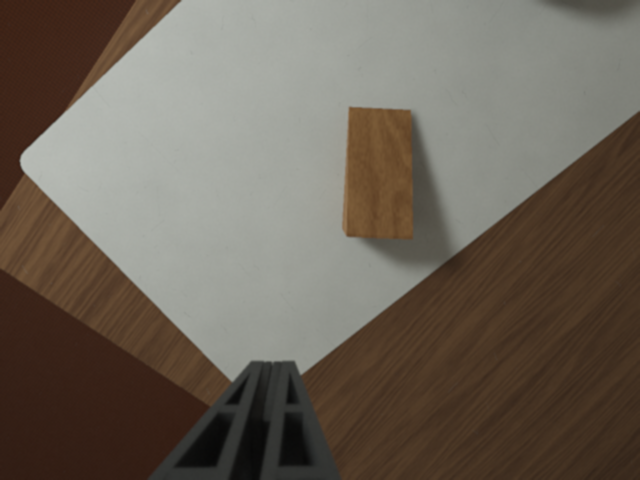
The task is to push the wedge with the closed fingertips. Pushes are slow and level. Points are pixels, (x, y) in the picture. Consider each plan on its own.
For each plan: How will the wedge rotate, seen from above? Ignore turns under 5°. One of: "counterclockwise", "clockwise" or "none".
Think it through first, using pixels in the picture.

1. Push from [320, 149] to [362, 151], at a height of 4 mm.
Center of mass: [376, 188]
Looking along the push, its line passes 24 mm left of the center of mass.
Pushing on the left turns it clockwise.
Answer: clockwise

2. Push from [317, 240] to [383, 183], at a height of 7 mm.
Center of mass: [376, 188]
Looking along the push, its line passes 1 mm right of the center of mass.
The fingertip meets that side 43° from head-on, so it slides along it, and the force ends up right of the center of mass.
That turns it counterclockwise.
Answer: counterclockwise

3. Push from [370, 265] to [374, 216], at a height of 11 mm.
Center of mass: [376, 188]
The line of the push goes through the center of mass.
That leaves almost no lever to turn it.
Answer: none

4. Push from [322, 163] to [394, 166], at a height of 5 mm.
Center of mass: [376, 188]
Looking along the push, its line passes 15 mm left of the center of mass.
Pushing on the left turns it clockwise.
Answer: clockwise

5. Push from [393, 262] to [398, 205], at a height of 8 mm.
Center of mass: [376, 188]
Looking along the push, its line passes 16 mm right of the center of mass.
Pushing on the right turns it counterclockwise.
Answer: counterclockwise

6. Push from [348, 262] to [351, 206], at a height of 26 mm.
Center of mass: [376, 188]
Looking along the push, its line passes 18 mm left of the center of mass.
Pushing on the left turns it clockwise.
Answer: clockwise

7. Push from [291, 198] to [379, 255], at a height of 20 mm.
Center of mass: [376, 188]
Looking along the push, its line passes 36 mm right of the center of mass.
Pushing on the right turns it counterclockwise.
Answer: counterclockwise

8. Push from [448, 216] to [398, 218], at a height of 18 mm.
Center of mass: [376, 188]
Looking along the push, its line passes 20 mm left of the center of mass.
Pushing on the left turns it clockwise.
Answer: clockwise
